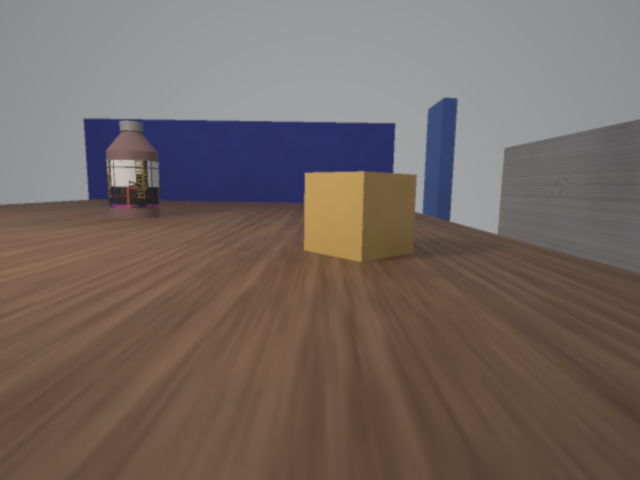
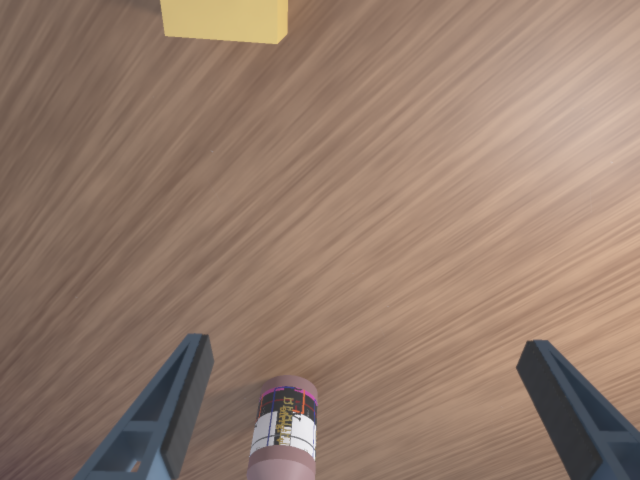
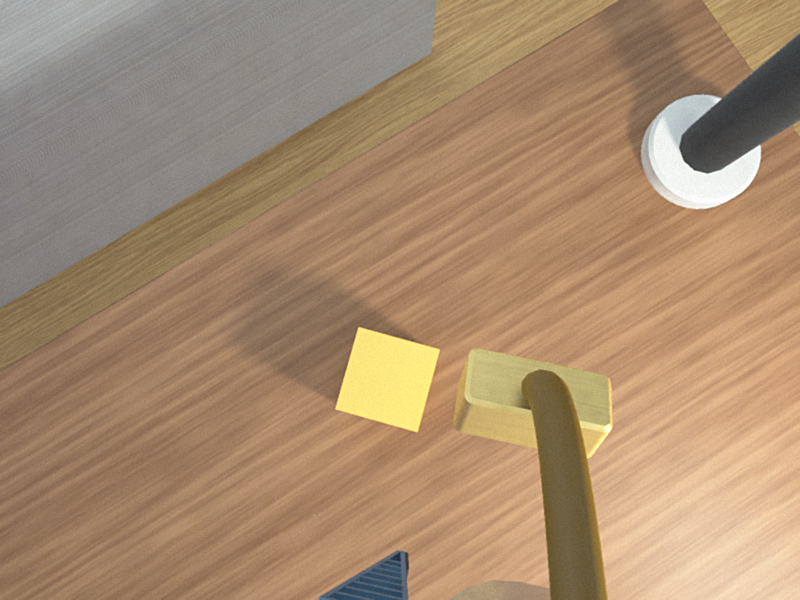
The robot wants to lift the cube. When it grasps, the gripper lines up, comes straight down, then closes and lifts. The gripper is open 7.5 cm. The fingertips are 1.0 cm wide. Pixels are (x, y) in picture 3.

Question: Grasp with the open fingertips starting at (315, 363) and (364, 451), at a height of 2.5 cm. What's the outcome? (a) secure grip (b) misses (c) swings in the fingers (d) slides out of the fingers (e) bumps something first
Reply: d
